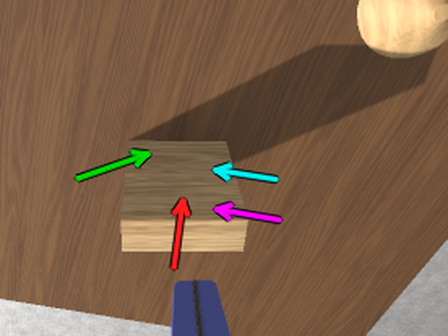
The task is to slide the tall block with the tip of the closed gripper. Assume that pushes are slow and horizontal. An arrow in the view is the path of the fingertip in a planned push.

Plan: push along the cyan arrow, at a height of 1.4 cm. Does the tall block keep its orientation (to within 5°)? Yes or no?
Yes
